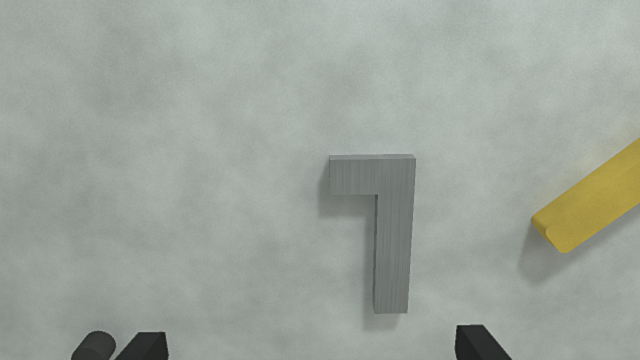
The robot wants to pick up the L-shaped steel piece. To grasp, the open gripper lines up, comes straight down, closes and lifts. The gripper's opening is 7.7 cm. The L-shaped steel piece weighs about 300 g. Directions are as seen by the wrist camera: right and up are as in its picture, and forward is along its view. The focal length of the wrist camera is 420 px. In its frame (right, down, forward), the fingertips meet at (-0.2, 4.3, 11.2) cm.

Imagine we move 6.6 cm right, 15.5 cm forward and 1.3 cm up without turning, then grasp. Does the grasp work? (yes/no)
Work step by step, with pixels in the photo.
Open fingertips: (360, 229) and (481, 226)
Their height above the table: 1.6 cm
Way in: clear.
Between the pads: nothing. They close 0.4 cm short of it.
Answer: no

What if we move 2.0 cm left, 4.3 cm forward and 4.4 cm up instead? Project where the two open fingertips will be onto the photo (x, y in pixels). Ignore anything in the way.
(153, 179) and (362, 174)

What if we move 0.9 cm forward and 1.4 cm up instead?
(178, 283) and (445, 277)

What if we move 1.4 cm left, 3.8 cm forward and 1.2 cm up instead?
(167, 267) and (382, 262)

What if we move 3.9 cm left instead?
(21, 343) and (310, 337)
